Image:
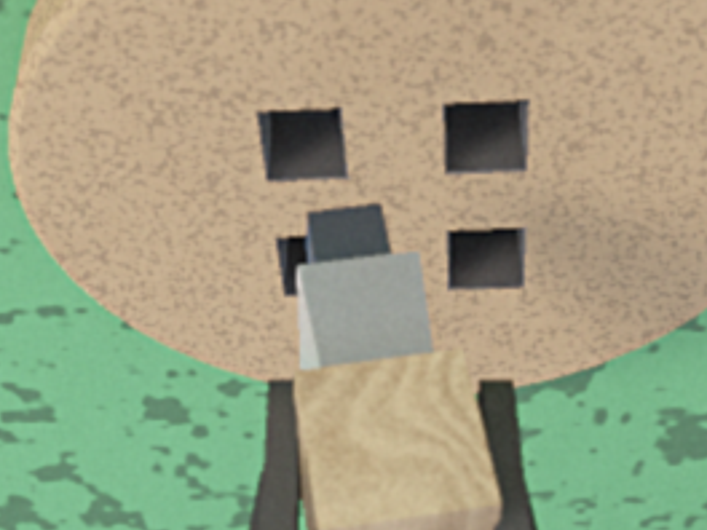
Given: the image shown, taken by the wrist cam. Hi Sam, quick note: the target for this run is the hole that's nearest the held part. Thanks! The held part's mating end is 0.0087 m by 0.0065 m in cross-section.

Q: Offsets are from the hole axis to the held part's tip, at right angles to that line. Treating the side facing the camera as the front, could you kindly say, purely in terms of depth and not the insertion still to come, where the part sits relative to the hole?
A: In front of it
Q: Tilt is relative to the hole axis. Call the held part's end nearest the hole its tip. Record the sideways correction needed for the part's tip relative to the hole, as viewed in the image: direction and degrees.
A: Right, 9°
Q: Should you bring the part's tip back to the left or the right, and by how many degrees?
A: The right, 9°
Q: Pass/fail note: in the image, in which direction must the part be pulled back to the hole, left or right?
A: Left
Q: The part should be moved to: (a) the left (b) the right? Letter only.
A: a
